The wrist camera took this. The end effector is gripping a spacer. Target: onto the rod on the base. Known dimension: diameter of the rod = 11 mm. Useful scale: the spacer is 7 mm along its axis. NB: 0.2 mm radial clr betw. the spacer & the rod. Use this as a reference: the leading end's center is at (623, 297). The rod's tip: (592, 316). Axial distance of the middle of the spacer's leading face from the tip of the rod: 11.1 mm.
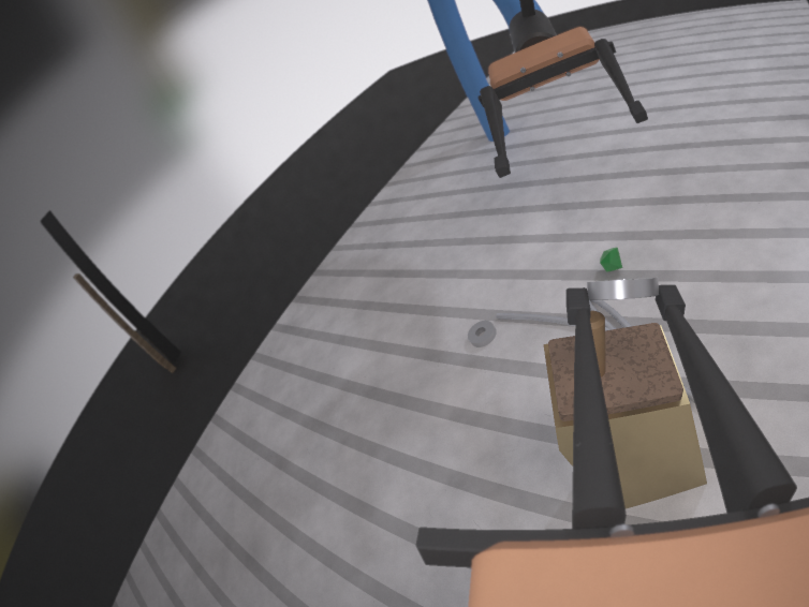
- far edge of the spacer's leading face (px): (623, 295)
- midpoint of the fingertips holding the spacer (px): (621, 294)
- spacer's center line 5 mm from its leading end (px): (622, 285)
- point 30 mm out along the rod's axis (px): (589, 262)
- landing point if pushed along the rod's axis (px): (623, 316)
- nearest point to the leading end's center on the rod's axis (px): (591, 297)

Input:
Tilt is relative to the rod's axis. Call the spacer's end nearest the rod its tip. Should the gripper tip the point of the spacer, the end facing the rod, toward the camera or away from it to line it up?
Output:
Away from it

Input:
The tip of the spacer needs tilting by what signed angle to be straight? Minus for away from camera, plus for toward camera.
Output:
-42°

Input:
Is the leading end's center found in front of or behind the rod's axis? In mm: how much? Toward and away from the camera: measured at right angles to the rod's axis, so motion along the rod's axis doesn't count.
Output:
in front, 0.1 mm

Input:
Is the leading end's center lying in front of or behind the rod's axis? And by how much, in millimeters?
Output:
in front, 0.1 mm
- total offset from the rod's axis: 13.1 mm
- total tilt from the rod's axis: 42°
